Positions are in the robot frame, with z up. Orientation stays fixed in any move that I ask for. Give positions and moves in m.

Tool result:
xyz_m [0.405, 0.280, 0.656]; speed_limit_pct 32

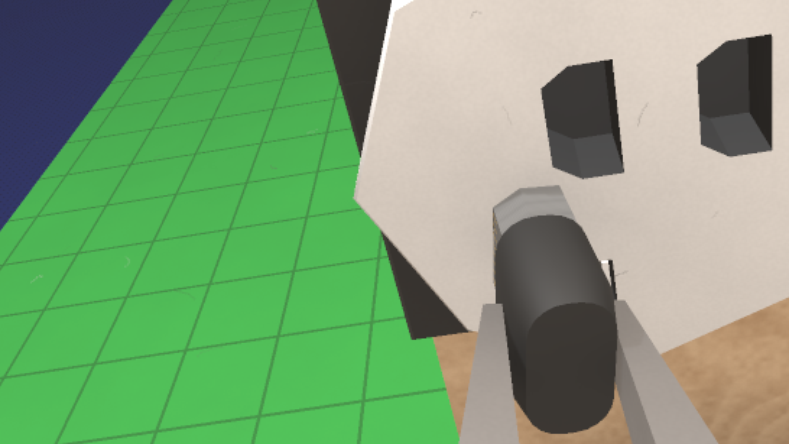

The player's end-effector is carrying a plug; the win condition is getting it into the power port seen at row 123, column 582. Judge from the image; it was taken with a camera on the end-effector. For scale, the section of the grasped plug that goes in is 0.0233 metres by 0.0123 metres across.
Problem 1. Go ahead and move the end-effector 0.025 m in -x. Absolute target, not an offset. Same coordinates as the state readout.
[0.380, 0.280, 0.656]
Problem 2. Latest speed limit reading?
32%
